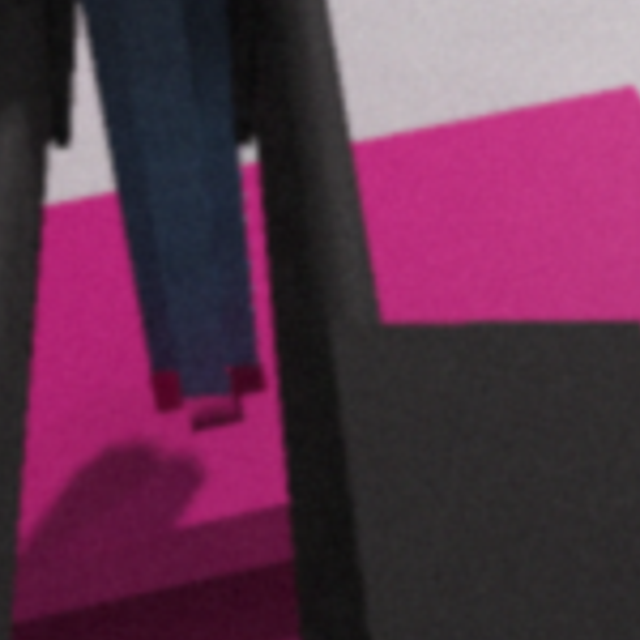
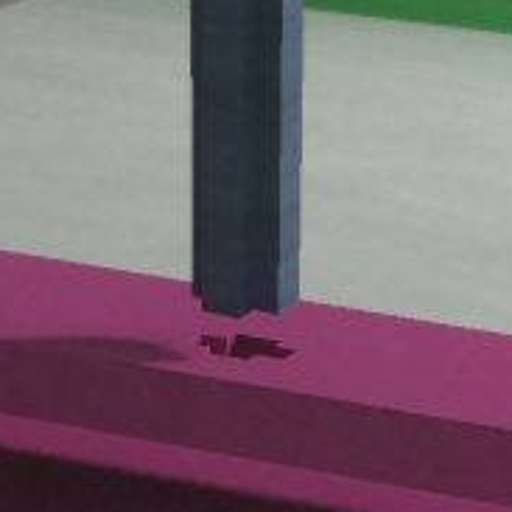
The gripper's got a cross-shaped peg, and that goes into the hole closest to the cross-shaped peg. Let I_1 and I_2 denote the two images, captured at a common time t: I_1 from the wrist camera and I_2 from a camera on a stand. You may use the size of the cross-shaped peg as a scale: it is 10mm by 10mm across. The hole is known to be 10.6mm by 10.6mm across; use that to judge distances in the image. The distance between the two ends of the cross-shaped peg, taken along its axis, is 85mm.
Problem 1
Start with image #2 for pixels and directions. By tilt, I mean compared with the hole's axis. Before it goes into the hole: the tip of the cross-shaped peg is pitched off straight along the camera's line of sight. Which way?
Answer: Away from the lens
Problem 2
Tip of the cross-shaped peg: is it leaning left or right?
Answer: Right.
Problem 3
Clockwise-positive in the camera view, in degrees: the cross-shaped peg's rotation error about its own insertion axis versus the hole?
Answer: 9.6°
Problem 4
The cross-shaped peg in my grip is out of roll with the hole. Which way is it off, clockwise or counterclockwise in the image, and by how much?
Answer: Clockwise, by 9.6°.
